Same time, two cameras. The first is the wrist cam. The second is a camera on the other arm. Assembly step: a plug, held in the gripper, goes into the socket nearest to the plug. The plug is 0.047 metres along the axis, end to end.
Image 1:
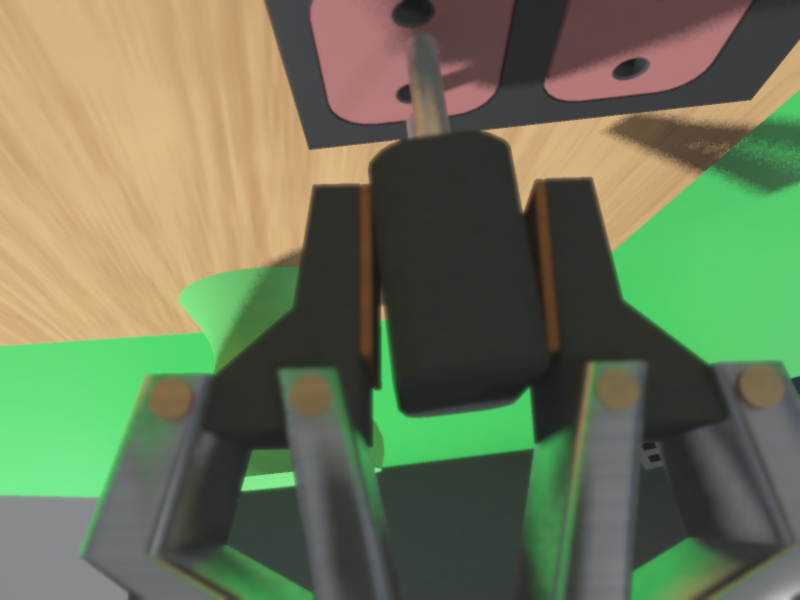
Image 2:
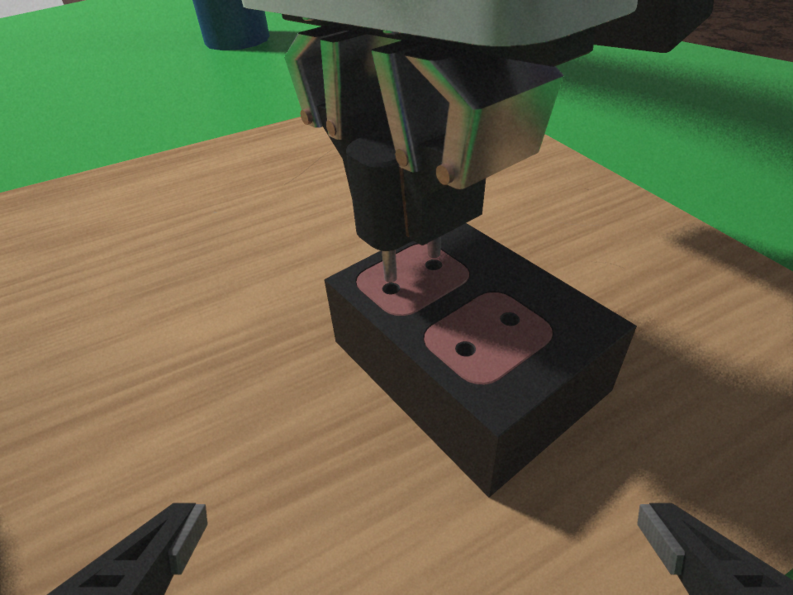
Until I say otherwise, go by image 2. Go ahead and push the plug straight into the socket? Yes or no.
Yes. It's lined up and straight, so slide it straight in.
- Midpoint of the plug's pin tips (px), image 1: x=419, y=82
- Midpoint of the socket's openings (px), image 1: x=413, y=56
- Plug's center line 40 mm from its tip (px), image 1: x=457, y=343
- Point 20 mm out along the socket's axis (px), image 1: x=430, y=176
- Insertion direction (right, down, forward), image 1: [-0.11, -0.95, 0.30]
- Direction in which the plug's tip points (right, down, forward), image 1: [-0.12, -0.95, 0.29]
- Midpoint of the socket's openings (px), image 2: x=412, y=276
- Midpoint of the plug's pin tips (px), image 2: x=412, y=266
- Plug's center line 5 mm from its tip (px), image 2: x=412, y=255
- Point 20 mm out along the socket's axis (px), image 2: x=411, y=228
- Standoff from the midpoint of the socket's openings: 4.5 mm
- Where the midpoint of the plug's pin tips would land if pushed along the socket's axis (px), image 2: x=413, y=277
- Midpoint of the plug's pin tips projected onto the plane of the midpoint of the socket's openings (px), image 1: x=416, y=57
